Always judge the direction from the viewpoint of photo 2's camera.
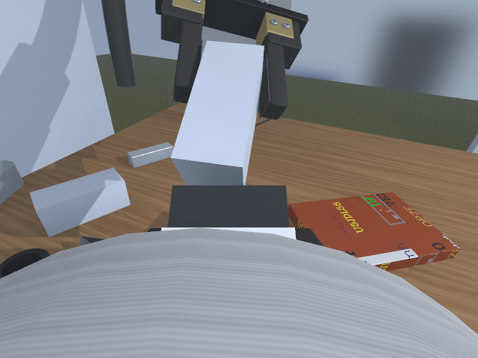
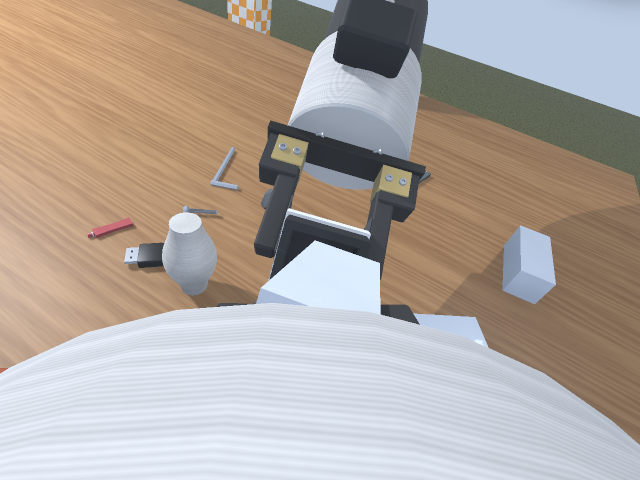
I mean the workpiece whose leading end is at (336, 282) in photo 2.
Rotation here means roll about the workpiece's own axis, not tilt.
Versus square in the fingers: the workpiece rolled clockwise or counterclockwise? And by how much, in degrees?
Clockwise, 18°
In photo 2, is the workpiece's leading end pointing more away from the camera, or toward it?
Away
